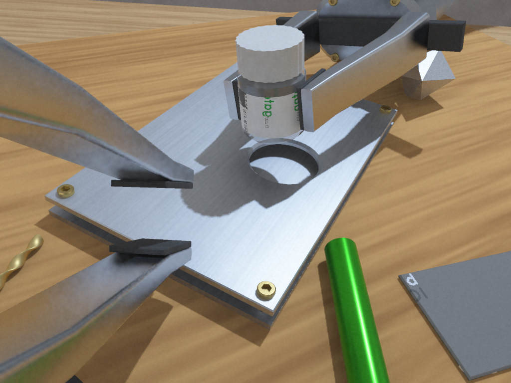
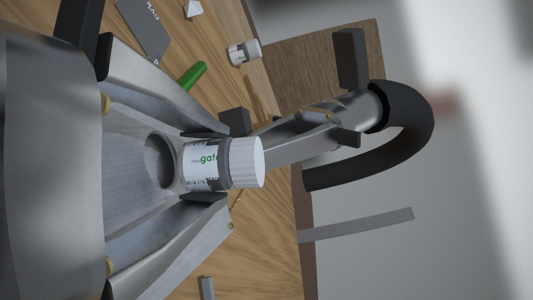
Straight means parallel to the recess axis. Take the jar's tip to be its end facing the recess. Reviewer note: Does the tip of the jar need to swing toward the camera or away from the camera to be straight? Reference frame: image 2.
The tip needs to swing 2.8° away from the camera.

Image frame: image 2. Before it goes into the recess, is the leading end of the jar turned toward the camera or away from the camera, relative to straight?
toward

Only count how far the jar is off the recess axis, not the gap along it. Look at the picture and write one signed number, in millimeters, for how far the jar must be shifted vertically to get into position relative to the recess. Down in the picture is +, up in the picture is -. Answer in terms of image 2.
-7 mm

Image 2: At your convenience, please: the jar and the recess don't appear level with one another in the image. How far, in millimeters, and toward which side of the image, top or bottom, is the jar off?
Toward the bottom, 7 mm

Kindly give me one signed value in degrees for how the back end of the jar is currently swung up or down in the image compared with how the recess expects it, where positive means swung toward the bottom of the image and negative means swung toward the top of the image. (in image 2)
+8.6°

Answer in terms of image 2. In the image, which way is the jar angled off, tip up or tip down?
Tip up

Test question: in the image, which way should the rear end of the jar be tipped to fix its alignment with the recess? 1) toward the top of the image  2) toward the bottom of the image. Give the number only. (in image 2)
1
